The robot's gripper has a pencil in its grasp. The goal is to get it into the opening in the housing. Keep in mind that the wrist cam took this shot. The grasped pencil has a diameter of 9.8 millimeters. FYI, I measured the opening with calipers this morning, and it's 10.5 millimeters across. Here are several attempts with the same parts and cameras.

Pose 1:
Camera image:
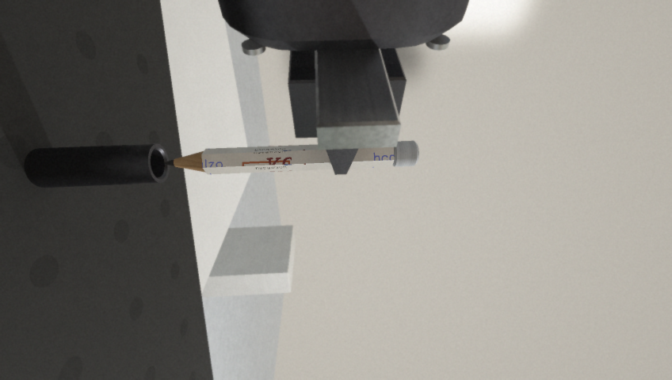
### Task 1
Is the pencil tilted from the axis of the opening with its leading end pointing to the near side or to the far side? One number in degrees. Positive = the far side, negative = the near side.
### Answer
0.0

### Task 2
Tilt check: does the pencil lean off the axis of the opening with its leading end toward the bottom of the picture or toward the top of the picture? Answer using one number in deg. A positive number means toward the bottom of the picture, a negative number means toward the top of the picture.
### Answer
0.0

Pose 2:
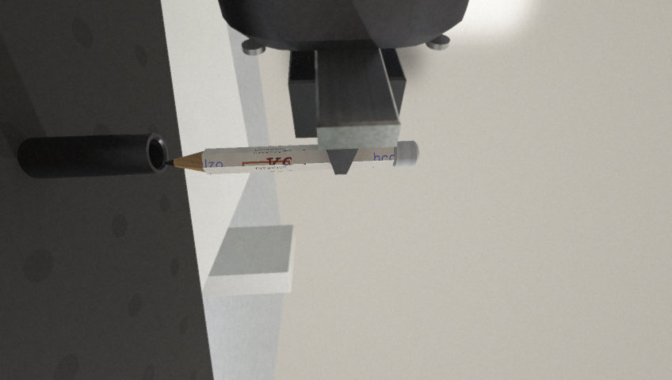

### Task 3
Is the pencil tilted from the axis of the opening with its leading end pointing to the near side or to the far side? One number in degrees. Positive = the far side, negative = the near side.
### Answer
0.0

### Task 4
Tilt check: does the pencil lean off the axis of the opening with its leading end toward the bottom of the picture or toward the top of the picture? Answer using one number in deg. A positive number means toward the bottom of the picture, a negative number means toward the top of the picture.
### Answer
0.0

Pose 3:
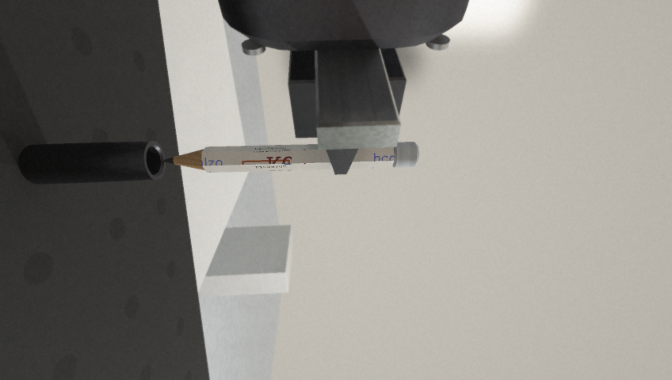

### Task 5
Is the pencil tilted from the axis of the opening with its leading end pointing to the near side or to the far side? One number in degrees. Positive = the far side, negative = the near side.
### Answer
0.2

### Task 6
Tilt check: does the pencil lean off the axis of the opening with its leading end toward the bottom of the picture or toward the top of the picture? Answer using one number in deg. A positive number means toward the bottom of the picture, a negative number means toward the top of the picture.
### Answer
-0.5

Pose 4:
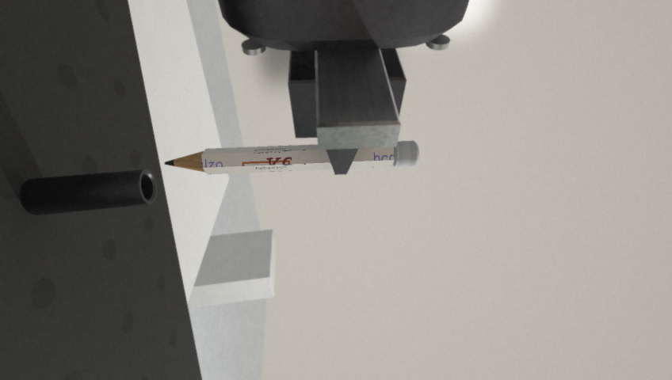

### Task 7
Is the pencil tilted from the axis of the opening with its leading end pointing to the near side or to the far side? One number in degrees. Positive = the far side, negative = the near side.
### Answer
4.4

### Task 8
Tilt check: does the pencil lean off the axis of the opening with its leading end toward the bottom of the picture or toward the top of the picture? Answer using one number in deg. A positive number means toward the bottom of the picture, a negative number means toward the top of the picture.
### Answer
-2.7

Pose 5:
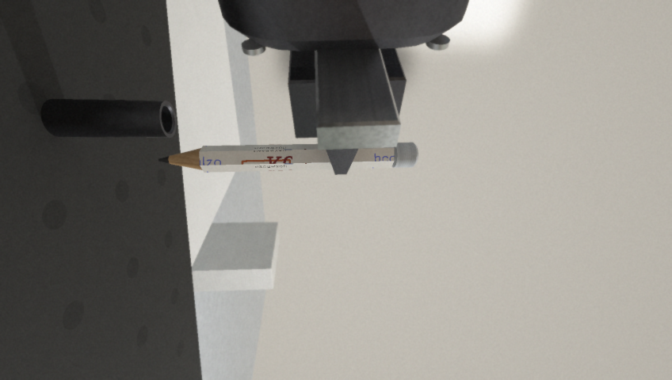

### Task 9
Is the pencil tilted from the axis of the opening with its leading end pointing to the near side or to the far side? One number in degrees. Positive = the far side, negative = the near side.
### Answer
-1.6

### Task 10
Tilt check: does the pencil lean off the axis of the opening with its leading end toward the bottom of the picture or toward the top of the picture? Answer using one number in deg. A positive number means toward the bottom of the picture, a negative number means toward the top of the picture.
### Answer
1.2

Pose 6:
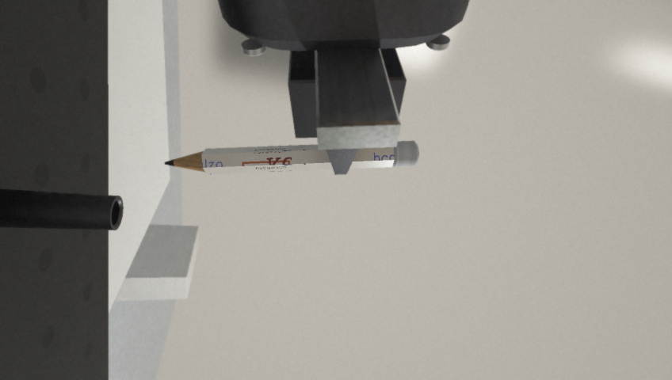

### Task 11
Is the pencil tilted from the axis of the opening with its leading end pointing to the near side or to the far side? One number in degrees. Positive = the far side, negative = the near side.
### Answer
16.2

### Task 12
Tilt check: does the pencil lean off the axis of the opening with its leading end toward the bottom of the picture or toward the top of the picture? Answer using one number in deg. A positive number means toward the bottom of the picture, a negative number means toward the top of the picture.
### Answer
6.2

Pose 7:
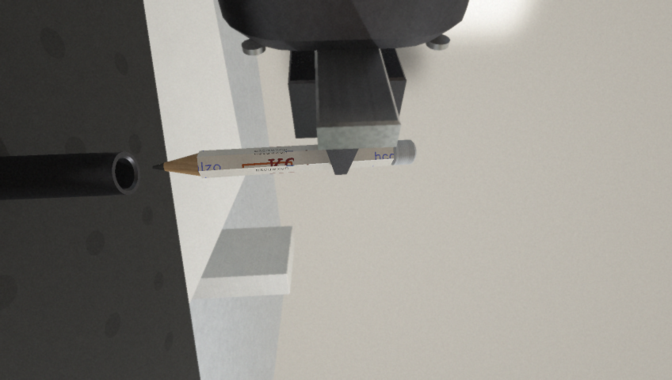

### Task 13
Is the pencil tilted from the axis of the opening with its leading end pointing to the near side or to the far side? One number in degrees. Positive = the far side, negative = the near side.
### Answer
-9.1

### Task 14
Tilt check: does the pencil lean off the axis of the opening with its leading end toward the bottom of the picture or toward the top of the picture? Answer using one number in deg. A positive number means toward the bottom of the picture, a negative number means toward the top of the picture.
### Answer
1.4
